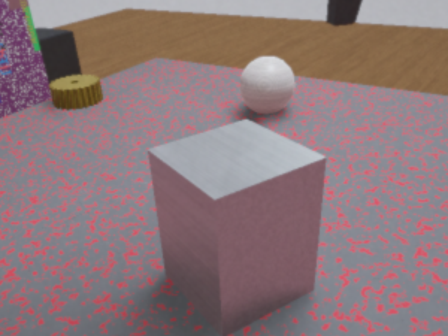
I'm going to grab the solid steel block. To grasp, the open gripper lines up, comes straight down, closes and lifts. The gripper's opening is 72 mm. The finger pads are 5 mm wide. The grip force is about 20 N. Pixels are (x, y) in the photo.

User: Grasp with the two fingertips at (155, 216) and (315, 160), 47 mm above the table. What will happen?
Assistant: It's held firmly, and lifts cleanly.
